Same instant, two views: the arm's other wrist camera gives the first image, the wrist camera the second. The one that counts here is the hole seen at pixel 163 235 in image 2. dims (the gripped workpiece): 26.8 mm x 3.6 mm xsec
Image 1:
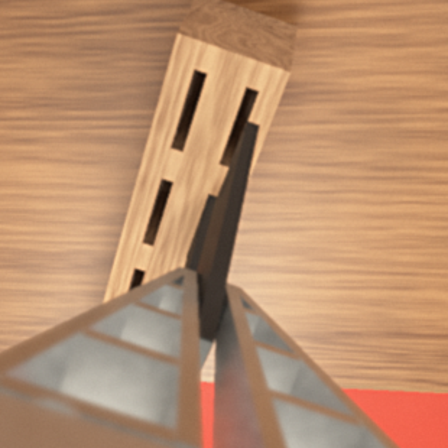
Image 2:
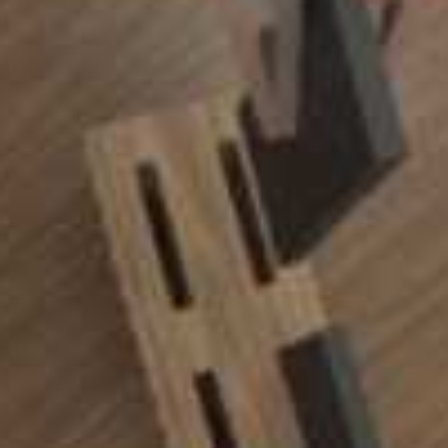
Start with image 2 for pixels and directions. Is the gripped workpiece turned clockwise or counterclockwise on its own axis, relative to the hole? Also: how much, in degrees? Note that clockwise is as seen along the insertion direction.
1° clockwise
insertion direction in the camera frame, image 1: [0.13, -0.58, 0.80]
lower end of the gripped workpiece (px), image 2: (267,188)
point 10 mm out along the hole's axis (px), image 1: (182,128)
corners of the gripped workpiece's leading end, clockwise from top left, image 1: (247,120), (260,124), (227,203), (216,198)
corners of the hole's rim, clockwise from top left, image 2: (132,165), (153,159), (195,305), (173,312)
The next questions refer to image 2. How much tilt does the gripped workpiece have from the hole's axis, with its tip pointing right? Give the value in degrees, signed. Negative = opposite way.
0
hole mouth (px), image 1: (188,112)
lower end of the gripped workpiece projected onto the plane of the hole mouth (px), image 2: (255,208)
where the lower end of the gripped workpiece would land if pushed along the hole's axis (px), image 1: (244,130)
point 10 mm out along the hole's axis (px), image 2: (164,225)
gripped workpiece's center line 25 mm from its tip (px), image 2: (286,155)
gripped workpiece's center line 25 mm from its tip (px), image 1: (224,215)
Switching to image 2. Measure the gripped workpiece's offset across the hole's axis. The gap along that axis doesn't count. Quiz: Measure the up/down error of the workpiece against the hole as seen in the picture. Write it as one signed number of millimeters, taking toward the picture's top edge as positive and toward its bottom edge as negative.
+5.4 mm
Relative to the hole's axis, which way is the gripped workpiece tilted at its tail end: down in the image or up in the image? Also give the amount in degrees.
0°
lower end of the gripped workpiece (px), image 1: (237,163)
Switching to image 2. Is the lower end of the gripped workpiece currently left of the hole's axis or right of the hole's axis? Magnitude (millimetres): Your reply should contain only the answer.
16.4 mm right
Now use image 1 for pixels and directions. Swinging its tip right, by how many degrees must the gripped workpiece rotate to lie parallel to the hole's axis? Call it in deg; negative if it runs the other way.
0
